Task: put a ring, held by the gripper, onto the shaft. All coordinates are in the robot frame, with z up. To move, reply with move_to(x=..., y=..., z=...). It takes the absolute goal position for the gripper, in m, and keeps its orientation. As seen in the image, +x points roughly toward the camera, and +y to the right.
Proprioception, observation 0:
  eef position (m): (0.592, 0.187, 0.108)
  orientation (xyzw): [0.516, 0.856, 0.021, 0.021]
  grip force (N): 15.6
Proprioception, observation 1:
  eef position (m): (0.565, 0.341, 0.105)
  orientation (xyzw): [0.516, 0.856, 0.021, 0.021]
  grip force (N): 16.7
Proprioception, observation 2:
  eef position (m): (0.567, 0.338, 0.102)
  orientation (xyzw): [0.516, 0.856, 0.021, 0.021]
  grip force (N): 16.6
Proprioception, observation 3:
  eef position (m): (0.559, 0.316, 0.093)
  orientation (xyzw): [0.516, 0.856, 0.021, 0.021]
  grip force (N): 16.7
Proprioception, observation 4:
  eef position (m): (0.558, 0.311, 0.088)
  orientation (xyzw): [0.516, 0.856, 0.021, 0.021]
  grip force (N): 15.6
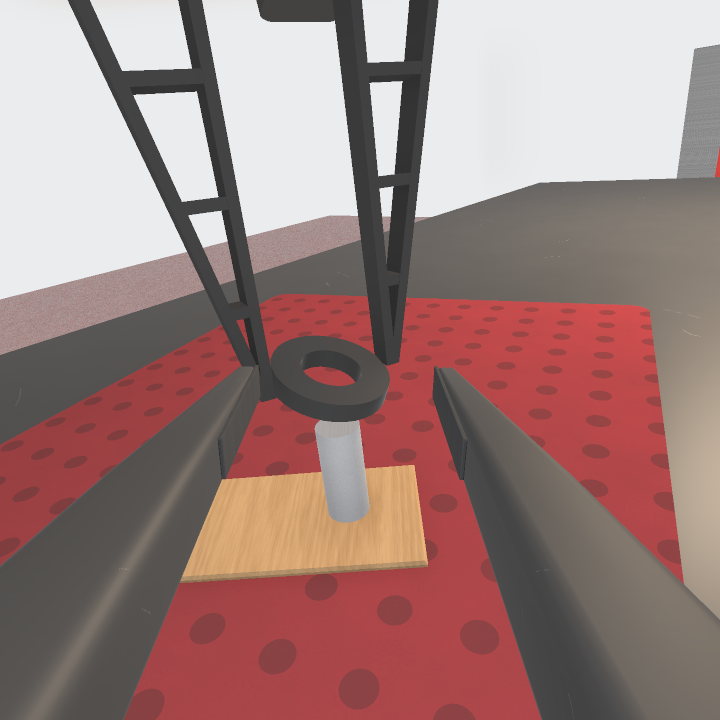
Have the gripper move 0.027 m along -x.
move_to(x=0.531, y=0.311, z=0.088)
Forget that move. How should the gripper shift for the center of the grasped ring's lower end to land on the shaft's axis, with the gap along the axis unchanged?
move_to(x=0.558, y=0.312, z=0.088)
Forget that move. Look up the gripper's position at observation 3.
(0.559, 0.316, 0.093)
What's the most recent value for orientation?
[0.516, 0.856, 0.021, 0.021]
